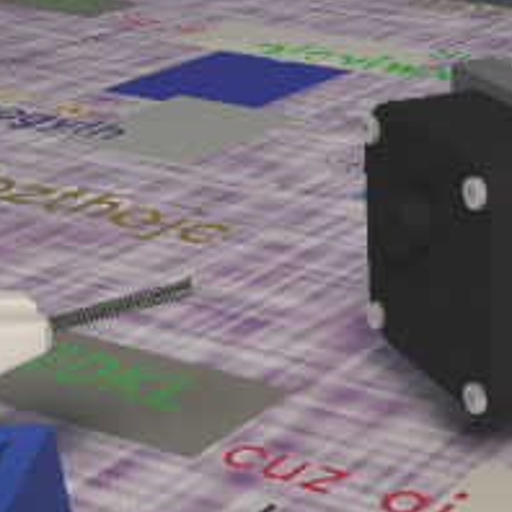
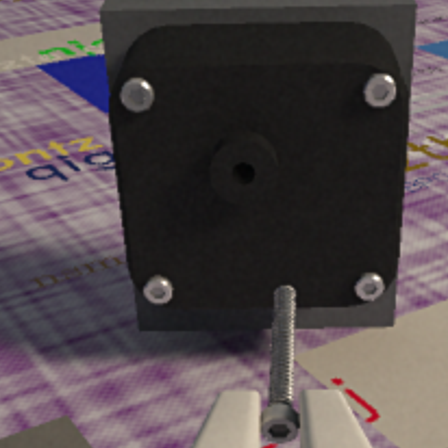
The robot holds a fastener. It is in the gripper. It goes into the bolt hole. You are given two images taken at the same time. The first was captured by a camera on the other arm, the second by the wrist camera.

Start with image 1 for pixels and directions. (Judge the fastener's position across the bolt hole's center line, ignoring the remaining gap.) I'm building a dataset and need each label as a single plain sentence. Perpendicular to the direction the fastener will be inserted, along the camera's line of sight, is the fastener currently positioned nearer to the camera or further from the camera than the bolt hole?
It is positioned nearer to the camera.
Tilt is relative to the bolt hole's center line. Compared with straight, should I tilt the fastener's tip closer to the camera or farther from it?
Farther from the camera.
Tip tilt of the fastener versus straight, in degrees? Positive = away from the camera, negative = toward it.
-4°
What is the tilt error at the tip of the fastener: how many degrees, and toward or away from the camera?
4° toward the camera
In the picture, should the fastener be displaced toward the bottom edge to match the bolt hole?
No
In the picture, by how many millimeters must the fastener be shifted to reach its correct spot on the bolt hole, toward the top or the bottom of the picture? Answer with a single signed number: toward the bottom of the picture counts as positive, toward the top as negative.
-4 mm
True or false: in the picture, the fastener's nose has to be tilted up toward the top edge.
False
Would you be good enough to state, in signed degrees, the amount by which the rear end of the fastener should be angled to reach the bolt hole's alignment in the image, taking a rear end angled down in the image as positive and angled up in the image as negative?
-5°
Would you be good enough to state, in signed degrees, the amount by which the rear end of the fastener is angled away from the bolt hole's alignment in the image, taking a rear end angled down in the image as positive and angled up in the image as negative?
+5°
